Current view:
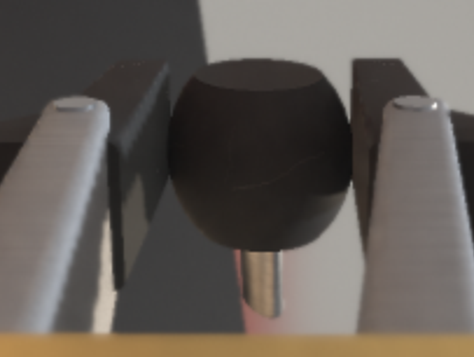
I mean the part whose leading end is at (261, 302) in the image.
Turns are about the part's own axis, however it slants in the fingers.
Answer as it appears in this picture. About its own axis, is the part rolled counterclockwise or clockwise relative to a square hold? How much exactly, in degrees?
24 degrees counterclockwise

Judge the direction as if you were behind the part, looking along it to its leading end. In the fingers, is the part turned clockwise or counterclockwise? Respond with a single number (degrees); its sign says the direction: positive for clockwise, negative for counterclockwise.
-24

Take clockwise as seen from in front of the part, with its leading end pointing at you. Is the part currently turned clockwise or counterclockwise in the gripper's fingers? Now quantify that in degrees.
24 degrees clockwise

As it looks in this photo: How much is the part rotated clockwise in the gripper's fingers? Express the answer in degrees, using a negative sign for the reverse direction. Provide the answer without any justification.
-24
